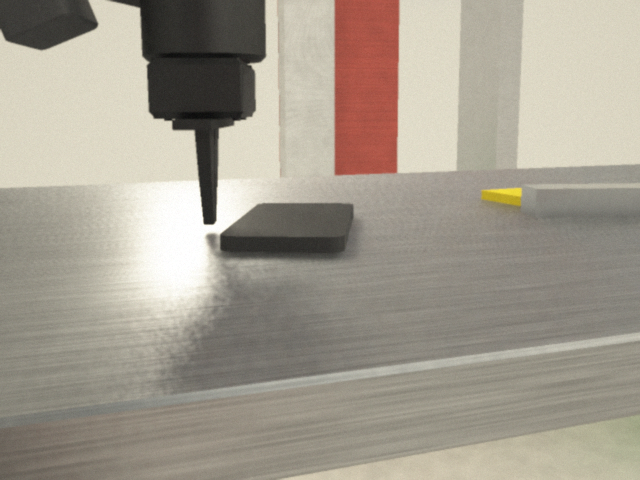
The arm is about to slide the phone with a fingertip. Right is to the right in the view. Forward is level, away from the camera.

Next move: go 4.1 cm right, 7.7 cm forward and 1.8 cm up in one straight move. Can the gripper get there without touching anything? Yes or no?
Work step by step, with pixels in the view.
Path of the gripper's tip: (210, 224) to (281, 183)
Height above the table: 0.4 cm to 2.2 cm
Nothing is in the way.
Answer: Yes
